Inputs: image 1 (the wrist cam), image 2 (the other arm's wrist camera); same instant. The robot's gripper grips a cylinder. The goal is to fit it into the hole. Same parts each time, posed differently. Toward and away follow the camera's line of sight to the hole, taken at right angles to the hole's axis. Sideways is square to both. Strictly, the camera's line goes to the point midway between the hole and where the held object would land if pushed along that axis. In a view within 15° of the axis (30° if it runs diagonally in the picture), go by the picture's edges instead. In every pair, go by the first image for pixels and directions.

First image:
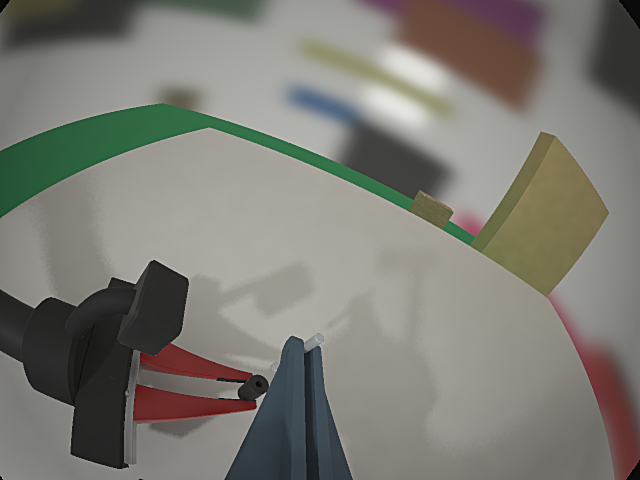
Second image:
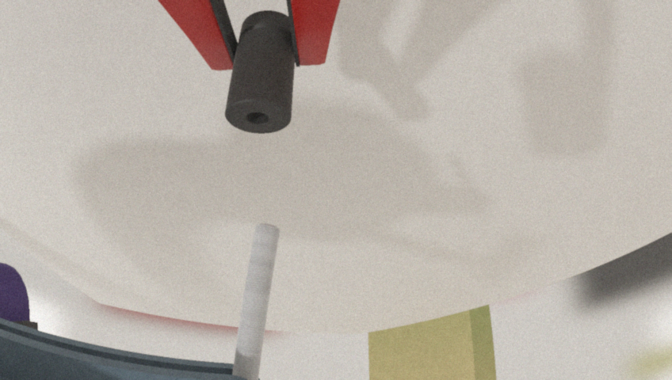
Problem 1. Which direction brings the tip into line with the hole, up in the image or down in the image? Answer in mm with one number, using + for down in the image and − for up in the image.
3.8

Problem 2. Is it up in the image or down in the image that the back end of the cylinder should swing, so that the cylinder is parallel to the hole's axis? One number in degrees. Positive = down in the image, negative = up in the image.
-8

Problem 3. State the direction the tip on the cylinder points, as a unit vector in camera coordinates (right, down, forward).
[-0.51, 0.63, 0.58]

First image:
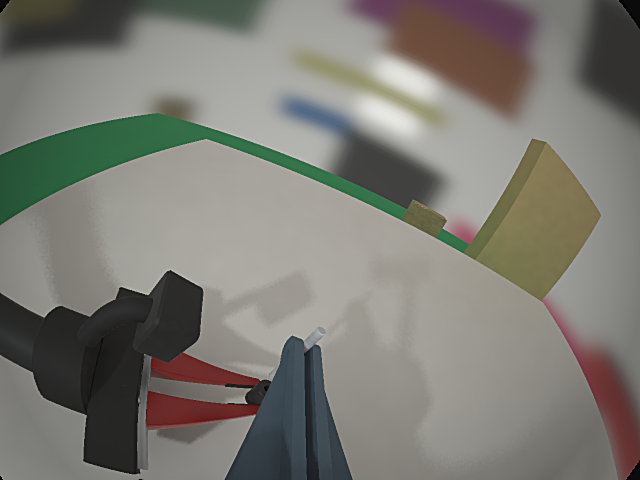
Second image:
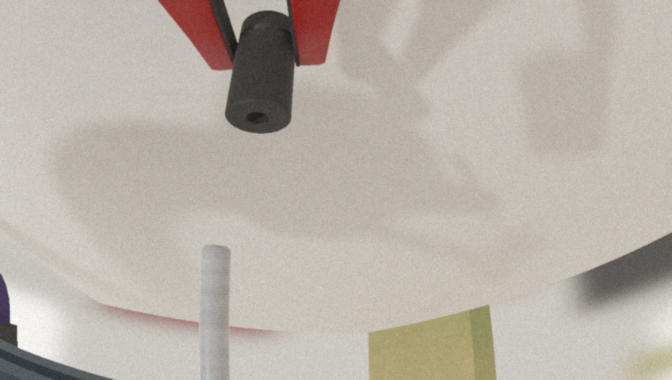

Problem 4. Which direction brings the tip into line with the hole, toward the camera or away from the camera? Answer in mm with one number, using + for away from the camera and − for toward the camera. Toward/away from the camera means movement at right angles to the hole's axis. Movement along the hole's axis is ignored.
9.8

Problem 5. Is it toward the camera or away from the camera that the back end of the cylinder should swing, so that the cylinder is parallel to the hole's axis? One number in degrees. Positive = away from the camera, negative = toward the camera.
0

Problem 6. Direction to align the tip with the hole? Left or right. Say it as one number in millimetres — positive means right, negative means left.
4.3

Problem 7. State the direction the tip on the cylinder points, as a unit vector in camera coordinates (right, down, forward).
[-0.53, 0.73, 0.43]

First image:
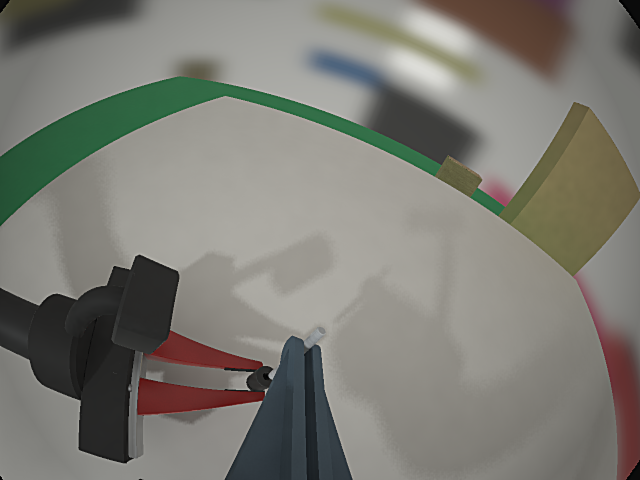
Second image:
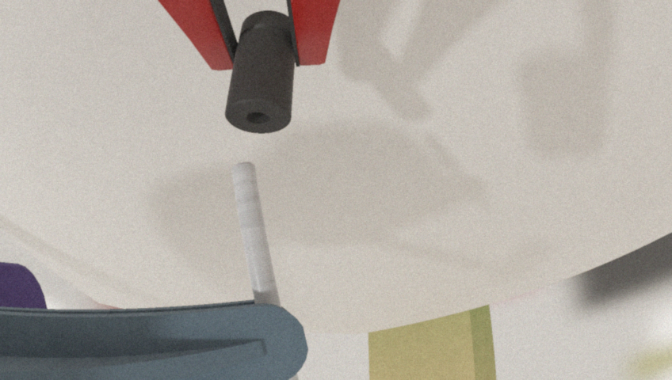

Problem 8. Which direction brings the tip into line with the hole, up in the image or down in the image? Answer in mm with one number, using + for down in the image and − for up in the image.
-2.2

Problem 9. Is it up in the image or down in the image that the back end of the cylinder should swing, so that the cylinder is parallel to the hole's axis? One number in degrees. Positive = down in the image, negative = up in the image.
12

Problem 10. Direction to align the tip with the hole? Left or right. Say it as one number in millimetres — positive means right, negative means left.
0.1

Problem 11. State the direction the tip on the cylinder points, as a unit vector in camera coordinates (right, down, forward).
[-0.53, 0.73, 0.43]

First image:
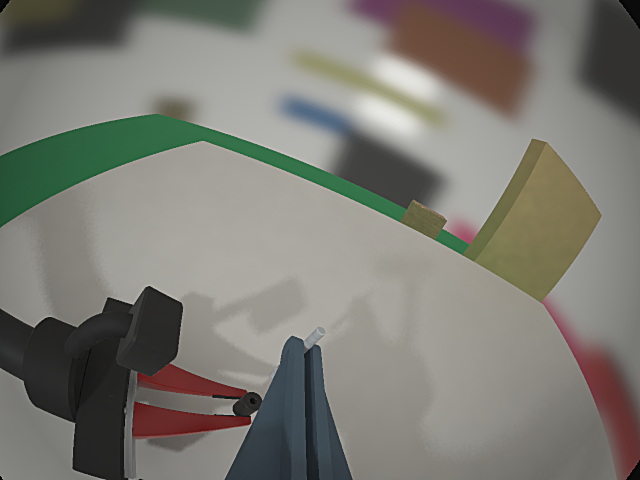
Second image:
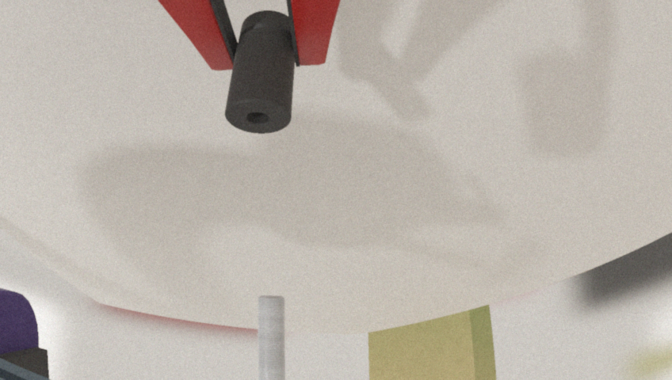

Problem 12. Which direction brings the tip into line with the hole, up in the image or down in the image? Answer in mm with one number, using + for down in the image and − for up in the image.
4.5

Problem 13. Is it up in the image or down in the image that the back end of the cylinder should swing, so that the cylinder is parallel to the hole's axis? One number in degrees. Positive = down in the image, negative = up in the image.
0

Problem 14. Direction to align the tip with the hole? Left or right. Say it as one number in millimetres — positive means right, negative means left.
2.5

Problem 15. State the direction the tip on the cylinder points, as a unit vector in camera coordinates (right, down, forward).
[-0.53, 0.73, 0.43]
